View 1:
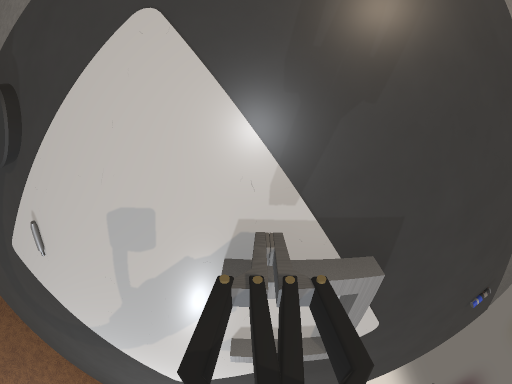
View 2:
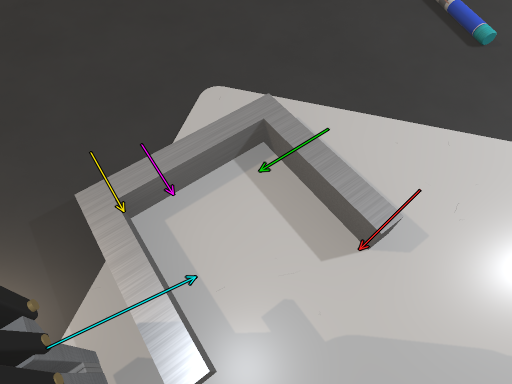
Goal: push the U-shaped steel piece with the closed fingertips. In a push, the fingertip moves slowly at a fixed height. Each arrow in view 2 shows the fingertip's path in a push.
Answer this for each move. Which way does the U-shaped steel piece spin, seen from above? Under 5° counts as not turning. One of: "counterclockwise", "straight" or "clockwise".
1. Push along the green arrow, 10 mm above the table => straight
